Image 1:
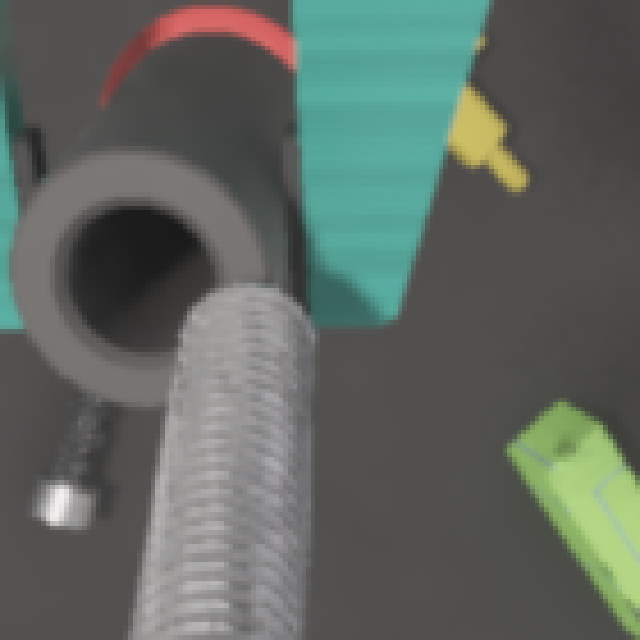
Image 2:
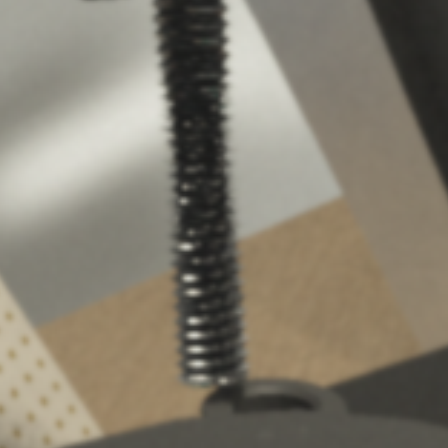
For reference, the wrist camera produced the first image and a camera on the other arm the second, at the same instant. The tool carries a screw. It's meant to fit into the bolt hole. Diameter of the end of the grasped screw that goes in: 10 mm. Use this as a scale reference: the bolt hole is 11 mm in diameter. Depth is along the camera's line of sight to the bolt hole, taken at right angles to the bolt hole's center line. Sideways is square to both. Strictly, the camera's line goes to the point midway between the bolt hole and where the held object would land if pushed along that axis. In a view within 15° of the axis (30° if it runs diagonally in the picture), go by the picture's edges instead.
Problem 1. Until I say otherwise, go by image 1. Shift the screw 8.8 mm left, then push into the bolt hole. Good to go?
Not yet. Swing the screw's back end 7° left and 6° closer to the camera, pivoting on its tip. Then make that move, and slide it straight in.

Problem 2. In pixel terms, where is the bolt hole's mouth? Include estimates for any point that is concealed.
(139, 285)

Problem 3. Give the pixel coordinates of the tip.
(248, 343)

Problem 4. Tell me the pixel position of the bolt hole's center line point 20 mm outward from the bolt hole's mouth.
(84, 387)

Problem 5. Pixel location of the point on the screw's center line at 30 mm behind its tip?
(223, 585)

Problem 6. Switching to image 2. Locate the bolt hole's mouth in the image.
(273, 403)

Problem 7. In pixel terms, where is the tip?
(214, 379)

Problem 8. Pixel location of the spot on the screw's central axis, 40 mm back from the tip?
(194, 73)

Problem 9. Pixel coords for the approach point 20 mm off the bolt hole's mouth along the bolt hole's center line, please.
(275, 255)

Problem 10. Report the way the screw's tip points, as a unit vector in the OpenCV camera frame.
[0.06, 0.98, 0.19]

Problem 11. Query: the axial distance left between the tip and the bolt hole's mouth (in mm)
1.9 mm

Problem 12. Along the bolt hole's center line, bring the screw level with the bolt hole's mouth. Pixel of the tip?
(214, 392)

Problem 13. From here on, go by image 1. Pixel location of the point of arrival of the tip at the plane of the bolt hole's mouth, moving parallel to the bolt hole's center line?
(251, 334)

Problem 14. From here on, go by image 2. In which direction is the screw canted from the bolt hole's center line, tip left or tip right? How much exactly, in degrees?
right, 3°

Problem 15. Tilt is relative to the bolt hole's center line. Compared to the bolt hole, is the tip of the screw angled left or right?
Right.

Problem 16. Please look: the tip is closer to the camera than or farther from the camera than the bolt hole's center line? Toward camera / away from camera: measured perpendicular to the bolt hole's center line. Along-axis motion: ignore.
farther

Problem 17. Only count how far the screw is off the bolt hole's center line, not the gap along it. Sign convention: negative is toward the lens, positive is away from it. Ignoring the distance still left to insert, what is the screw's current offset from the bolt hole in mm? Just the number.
3.8
